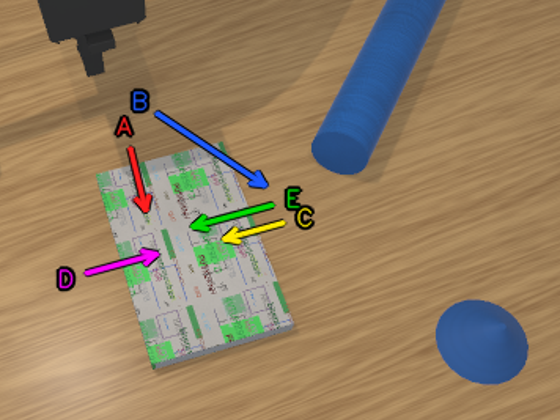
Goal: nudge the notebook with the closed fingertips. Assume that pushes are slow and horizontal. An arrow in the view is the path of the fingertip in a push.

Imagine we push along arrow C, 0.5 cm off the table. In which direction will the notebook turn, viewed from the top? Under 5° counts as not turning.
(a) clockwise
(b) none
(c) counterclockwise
b
